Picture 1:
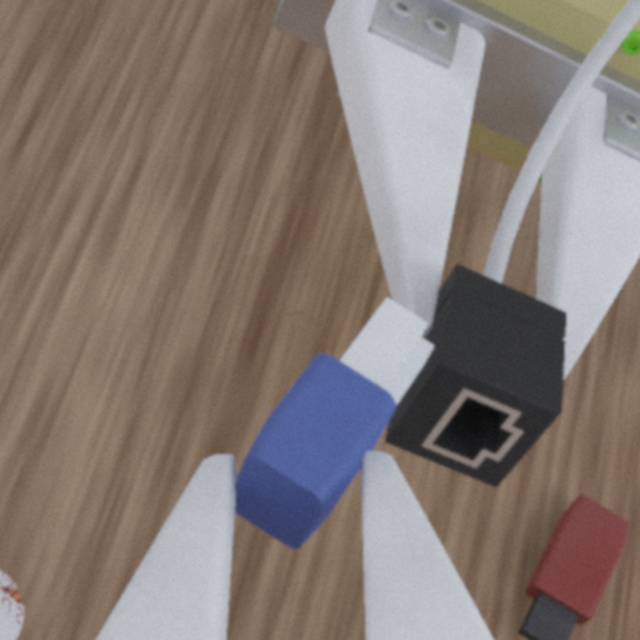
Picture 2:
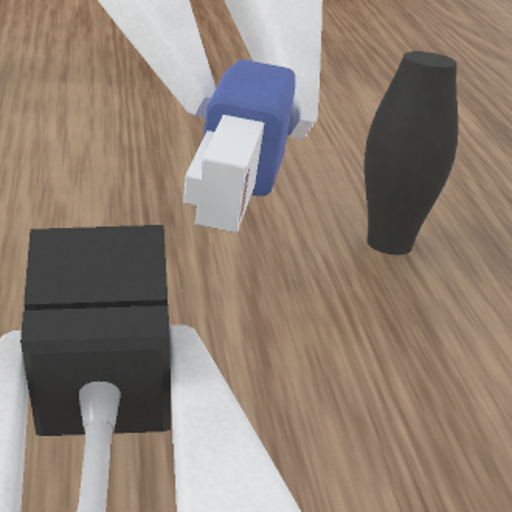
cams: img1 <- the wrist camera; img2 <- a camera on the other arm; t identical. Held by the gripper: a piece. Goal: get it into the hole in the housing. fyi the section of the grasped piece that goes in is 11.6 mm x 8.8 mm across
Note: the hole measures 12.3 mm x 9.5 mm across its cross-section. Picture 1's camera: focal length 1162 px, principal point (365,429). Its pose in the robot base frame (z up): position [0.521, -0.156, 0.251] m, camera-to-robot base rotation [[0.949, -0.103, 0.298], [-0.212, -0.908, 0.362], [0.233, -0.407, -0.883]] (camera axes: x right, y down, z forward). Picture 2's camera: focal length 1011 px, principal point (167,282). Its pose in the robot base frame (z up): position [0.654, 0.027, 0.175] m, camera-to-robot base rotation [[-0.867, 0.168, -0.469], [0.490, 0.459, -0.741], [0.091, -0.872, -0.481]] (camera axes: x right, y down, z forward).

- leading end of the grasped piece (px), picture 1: (395,334)
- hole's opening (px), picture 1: (470,429)
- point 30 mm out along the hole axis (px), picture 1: (450,590)
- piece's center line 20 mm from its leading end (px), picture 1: (326,430)
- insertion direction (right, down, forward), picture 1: [0.15, -0.72, 0.67]
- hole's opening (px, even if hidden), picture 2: (101,274)
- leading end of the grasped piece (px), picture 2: (219,196)
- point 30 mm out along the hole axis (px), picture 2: (102,156)
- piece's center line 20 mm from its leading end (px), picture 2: (245,136)
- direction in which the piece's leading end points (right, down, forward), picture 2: [-0.25, 0.56, -0.79]
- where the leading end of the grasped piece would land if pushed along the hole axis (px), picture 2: (220,204)
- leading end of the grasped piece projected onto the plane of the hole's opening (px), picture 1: (397,325)

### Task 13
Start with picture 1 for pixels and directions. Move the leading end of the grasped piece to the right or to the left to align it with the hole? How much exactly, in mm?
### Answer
right, 13 mm

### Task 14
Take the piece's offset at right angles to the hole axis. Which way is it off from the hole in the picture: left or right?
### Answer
Left

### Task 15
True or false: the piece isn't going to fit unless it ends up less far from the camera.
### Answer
False

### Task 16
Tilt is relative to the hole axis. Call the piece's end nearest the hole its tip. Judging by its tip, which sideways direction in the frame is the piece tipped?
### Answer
Right

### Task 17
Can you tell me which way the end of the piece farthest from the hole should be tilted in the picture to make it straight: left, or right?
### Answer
Right

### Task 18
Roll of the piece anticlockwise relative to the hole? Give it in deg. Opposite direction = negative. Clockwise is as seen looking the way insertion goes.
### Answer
4

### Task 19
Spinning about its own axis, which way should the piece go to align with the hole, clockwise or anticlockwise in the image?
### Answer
It should go clockwise.

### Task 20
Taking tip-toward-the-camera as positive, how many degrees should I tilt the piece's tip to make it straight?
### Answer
-3 degrees

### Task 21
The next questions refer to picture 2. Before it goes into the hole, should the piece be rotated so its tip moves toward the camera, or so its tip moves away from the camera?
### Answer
It should be rotated so its tip moves away from the camera.

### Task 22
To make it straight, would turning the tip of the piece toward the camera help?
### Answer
No
